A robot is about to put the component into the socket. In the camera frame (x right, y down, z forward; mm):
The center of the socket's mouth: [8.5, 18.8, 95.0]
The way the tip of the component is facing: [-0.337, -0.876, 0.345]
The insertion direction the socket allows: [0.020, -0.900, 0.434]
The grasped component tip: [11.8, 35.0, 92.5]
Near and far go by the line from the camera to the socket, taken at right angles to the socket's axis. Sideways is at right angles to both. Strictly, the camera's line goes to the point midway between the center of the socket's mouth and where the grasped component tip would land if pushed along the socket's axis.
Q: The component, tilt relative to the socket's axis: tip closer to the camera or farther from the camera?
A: Closer
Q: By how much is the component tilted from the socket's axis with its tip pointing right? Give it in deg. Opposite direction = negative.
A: -20.2
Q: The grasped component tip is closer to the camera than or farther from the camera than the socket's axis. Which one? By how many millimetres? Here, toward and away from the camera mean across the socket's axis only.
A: 5.1 mm farther
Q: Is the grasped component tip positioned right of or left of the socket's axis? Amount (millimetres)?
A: 3.2 mm right
